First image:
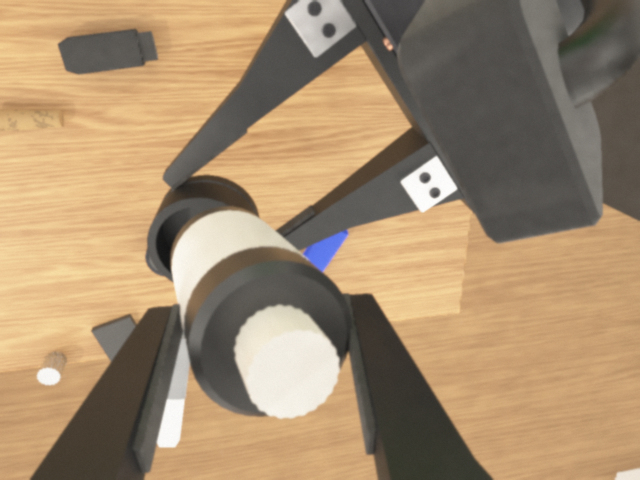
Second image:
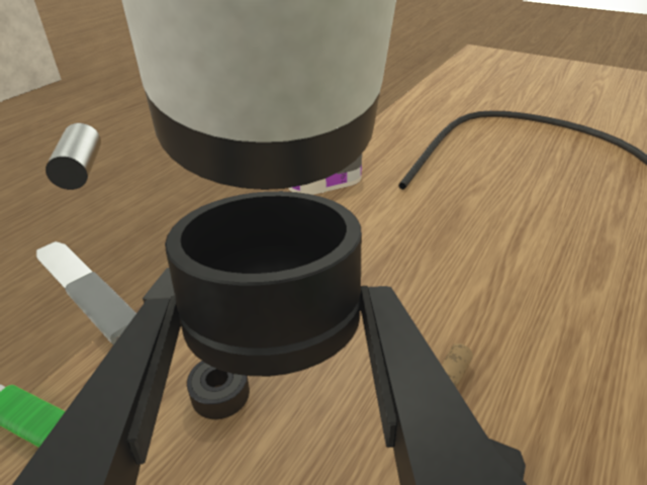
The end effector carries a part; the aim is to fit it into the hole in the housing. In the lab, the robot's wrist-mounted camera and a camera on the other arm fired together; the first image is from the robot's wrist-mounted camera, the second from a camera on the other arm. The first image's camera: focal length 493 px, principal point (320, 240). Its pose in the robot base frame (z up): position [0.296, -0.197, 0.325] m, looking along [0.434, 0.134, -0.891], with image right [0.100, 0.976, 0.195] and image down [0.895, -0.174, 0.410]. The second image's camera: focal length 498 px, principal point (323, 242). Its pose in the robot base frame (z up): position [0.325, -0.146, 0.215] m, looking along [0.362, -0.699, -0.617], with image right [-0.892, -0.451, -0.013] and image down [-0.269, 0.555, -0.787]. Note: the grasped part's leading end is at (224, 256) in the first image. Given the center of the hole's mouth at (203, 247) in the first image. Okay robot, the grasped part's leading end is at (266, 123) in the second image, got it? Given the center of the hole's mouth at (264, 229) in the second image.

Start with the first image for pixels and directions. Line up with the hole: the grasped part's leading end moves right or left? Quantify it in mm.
7.8 mm left
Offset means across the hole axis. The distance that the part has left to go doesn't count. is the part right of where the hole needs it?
yes
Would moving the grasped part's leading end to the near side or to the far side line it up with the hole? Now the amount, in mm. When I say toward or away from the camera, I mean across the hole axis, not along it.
15.3 mm to the far side
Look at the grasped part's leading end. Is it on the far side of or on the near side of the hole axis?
Near side
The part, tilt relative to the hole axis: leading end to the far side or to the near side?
Far side
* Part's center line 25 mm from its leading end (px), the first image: (238, 280)
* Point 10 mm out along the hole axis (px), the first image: (199, 262)
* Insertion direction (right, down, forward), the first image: [-0.07, -0.50, 0.86]
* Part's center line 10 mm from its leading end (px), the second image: (264, 65)
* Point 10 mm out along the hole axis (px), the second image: (260, 185)
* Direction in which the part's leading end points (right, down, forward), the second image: [-0.06, 0.63, 0.77]
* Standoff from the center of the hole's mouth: 27.2 mm
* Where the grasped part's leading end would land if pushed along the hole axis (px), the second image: (278, 271)
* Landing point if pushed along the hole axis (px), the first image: (231, 217)
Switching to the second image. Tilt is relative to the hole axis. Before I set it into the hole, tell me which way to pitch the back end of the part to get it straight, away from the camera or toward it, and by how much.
Away from the camera by 22°
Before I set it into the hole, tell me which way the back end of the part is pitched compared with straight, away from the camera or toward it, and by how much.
Toward the camera by 22°
